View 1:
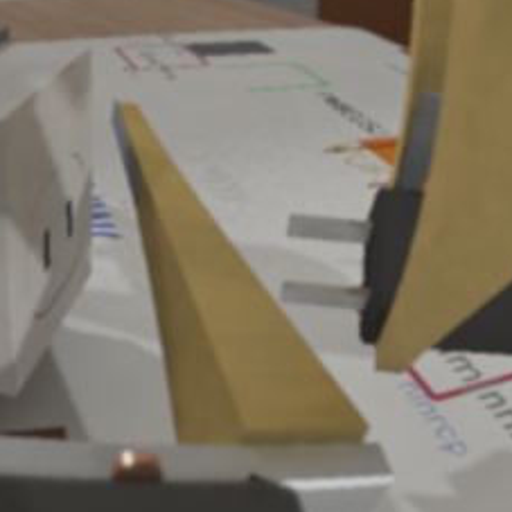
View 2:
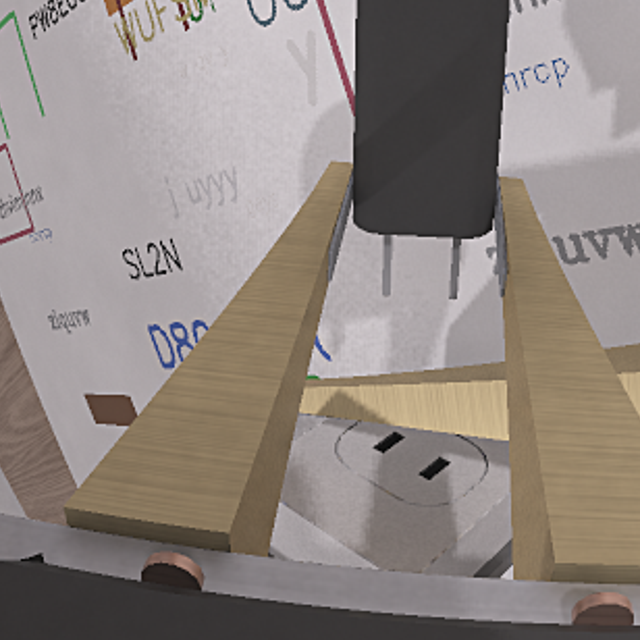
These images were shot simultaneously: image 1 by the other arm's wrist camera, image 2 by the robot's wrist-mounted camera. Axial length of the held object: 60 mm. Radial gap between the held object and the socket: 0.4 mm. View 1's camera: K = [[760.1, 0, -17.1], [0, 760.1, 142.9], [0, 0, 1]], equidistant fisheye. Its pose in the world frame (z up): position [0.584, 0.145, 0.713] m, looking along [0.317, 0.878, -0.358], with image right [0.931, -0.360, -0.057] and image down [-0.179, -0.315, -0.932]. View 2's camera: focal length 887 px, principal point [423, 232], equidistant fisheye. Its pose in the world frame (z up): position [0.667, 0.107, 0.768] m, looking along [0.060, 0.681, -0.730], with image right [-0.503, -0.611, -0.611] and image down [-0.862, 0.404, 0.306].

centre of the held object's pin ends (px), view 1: [284, 257]
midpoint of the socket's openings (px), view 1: [58, 233]
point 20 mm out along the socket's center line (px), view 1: [164, 249]
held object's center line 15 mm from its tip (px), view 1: [367, 265]
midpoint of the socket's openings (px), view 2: [411, 455]
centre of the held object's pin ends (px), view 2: [420, 291]
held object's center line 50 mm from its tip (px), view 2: [431, 33]
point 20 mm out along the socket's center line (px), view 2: [418, 381]
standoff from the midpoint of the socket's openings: 41.3 mm
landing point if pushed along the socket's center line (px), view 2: [404, 453]
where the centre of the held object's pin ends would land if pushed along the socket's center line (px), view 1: [61, 227]
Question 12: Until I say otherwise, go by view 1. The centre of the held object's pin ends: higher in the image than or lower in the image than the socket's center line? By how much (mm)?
higher, 1.2 mm
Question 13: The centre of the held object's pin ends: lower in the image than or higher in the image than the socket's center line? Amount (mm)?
higher, 1.2 mm
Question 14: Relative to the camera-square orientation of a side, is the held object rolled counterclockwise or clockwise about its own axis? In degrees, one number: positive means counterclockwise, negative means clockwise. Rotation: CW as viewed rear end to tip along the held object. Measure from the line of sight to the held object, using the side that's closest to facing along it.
-25
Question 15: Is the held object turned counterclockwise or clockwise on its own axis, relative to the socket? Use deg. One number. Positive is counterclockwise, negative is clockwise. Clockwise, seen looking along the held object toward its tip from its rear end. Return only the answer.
36
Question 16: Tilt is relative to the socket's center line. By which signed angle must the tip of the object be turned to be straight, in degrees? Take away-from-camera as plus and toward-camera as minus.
+3°
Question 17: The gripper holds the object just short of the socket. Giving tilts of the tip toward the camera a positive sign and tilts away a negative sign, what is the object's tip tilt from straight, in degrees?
+3°
